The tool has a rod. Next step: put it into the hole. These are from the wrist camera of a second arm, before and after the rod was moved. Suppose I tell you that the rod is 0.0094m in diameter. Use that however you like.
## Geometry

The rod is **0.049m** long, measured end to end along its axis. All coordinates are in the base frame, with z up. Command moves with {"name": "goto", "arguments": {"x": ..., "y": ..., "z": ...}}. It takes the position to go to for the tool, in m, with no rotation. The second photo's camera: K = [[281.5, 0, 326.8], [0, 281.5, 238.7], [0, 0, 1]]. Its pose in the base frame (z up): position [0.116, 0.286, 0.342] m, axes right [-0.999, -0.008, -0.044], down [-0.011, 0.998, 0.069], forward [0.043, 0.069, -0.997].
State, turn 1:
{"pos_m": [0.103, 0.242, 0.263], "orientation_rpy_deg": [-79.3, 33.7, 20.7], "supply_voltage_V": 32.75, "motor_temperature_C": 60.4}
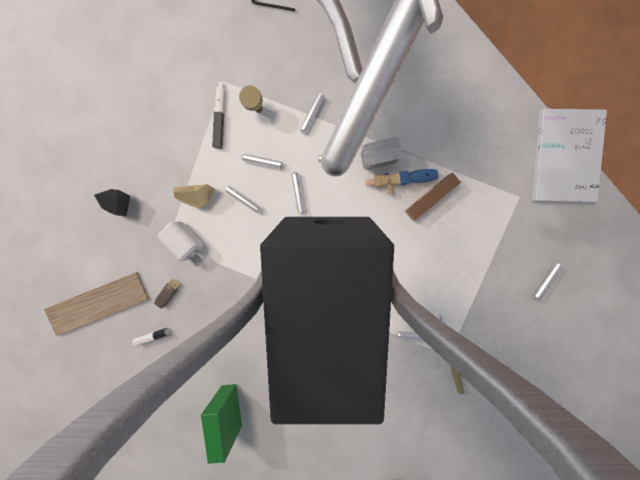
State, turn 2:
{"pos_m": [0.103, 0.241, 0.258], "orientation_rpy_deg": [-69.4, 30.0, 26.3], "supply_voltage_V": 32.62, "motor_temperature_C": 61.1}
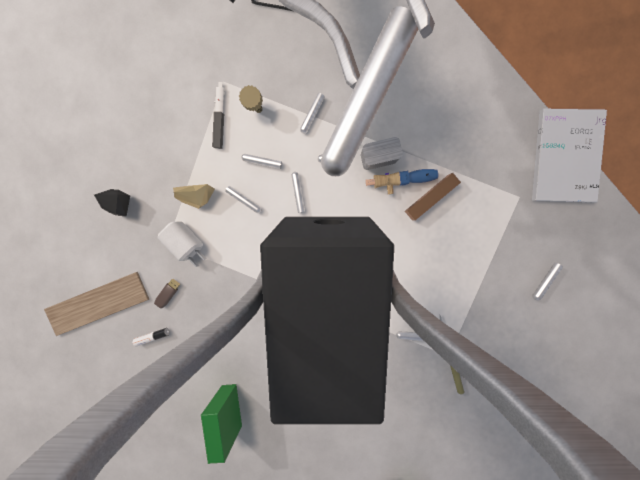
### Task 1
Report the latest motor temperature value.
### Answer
61.1 C
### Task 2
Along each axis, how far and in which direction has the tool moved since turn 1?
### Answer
[0.000, -0.001, -0.005]
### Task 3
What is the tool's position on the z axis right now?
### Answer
0.258 m
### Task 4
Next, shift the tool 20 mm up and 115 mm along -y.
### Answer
{"name": "goto", "arguments": {"x": 0.103, "y": 0.126, "z": 0.278}}
